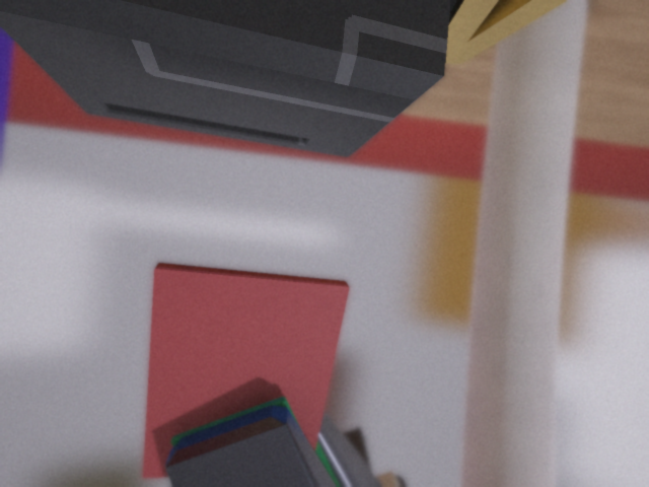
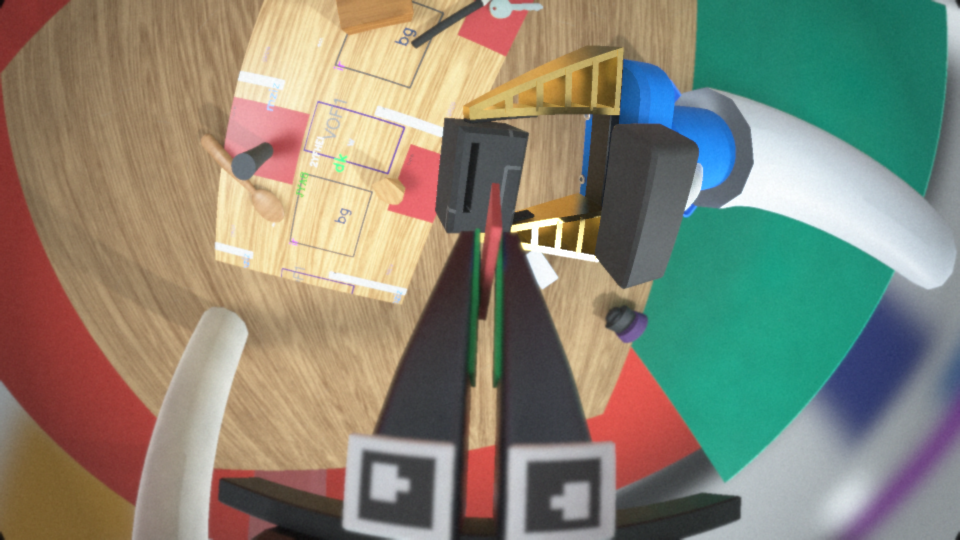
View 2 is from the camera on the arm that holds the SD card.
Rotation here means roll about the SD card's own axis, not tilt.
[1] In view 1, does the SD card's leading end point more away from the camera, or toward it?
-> toward

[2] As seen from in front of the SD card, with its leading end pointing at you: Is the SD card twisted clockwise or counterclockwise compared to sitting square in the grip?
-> counterclockwise

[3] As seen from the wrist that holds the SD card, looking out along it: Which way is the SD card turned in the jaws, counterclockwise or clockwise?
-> clockwise
